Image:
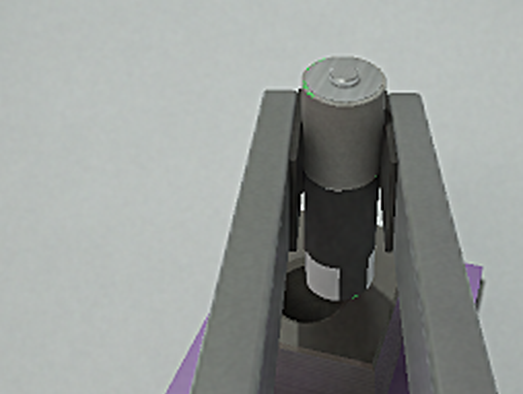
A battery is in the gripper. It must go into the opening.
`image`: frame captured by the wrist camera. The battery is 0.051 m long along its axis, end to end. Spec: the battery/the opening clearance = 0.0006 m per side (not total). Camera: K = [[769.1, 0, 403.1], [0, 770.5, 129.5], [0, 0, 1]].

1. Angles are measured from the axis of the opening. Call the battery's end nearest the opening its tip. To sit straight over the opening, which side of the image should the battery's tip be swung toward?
Right
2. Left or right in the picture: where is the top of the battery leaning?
Right
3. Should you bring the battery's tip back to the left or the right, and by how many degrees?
The right, 3.2°
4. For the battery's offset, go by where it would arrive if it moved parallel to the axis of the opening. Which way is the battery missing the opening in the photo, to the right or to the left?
It's missing it to the right.
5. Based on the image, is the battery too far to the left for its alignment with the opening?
No
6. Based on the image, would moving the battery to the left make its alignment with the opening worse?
No
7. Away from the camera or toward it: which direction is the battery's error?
Toward the camera.
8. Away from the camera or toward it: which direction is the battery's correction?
Away from the camera.
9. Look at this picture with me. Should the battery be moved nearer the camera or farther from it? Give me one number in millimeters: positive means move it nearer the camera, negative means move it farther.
-2.3 mm
